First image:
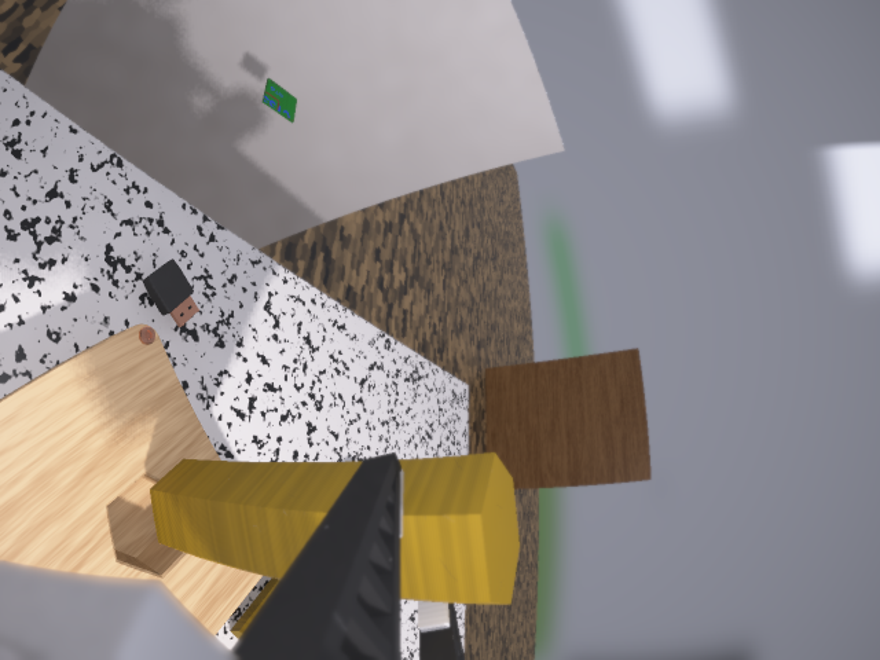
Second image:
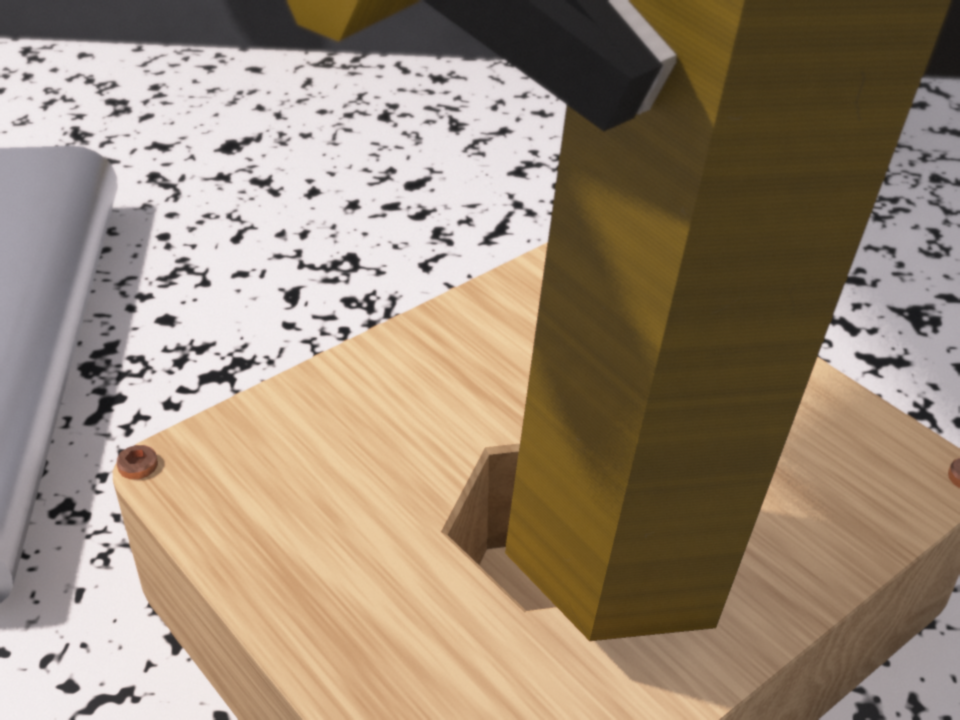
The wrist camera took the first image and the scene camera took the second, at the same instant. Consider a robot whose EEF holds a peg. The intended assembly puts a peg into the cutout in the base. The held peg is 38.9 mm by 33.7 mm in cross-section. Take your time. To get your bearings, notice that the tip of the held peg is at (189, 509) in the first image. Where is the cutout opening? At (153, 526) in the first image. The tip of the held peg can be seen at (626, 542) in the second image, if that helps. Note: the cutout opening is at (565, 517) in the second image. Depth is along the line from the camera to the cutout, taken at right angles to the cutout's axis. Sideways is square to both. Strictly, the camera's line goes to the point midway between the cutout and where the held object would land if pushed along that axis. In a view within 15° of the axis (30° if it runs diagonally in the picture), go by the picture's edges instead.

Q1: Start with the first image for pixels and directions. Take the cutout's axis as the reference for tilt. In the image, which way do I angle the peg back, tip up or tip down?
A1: Tip up

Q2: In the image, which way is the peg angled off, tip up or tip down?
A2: Tip down

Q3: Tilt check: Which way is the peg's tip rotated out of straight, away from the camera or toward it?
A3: The tip is rotated 3° toward the camera.

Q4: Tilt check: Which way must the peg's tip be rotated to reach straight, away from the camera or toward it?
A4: The tip must be rotated 3° away from the camera.

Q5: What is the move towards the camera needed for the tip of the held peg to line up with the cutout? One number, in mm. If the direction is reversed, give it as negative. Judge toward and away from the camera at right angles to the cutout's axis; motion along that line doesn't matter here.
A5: 9
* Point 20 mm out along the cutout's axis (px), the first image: (177, 538)
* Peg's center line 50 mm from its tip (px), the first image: (283, 524)
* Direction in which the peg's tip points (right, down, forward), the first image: [-0.93, 0.17, 0.32]
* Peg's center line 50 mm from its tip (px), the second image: (685, 310)
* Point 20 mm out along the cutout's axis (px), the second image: (572, 432)
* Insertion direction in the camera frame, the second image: [-0.01, 0.75, 0.66]
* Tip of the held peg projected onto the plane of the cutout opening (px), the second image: (621, 575)
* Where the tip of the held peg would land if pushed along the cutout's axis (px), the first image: (179, 505)
